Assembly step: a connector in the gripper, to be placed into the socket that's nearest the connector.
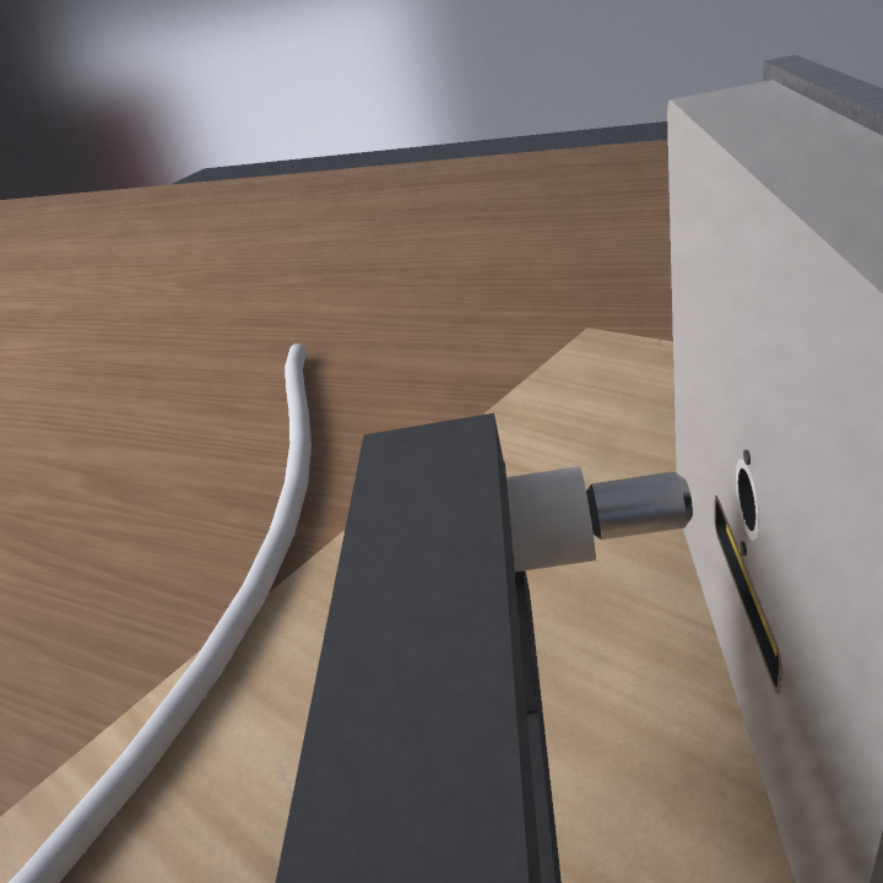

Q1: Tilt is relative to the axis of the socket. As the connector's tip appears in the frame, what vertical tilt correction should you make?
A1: Tip tilted down

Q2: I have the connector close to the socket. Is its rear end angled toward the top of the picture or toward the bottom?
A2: Bottom

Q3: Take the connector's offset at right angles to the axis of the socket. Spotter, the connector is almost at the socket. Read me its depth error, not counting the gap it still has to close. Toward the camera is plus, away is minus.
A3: -3.2 mm

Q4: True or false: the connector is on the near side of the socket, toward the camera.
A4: False

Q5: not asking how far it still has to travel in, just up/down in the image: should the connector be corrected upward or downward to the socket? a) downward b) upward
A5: a

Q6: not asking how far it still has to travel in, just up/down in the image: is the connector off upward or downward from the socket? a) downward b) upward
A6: b

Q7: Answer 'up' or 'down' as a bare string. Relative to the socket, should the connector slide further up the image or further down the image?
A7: down
